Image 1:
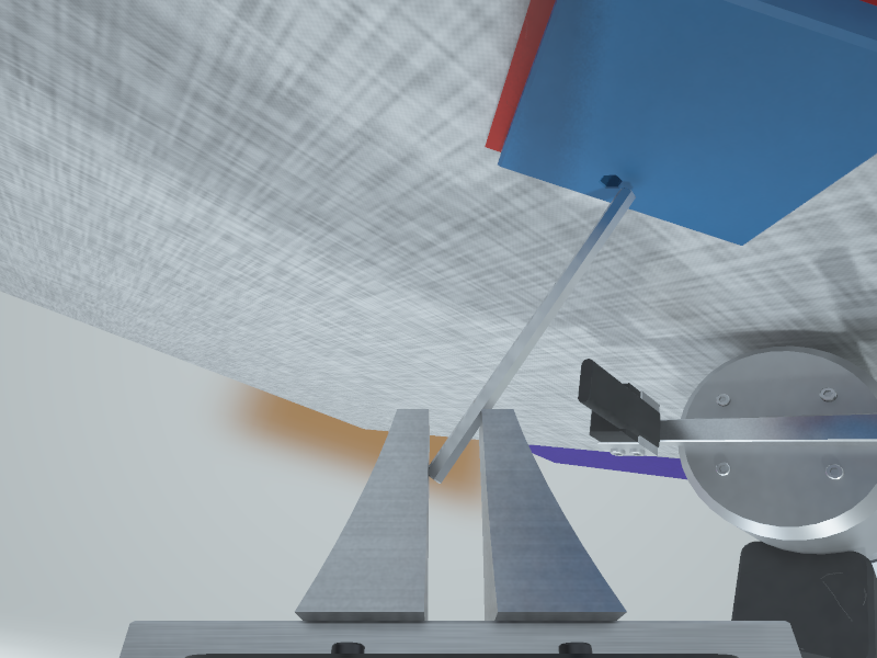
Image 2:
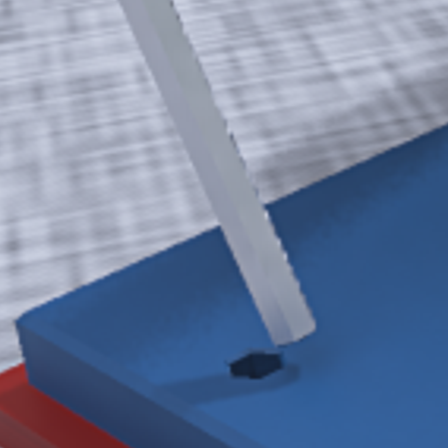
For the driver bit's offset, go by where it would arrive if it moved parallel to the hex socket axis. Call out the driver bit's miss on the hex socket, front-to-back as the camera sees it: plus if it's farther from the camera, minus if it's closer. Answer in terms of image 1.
-1 mm
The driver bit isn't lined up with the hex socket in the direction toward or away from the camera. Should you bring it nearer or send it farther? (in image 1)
Farther
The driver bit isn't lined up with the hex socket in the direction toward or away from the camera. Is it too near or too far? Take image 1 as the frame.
Too near
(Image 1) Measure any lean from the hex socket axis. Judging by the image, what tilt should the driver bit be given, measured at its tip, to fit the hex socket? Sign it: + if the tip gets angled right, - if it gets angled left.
-19°
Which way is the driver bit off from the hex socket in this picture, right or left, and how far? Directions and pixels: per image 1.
Right, 5 mm
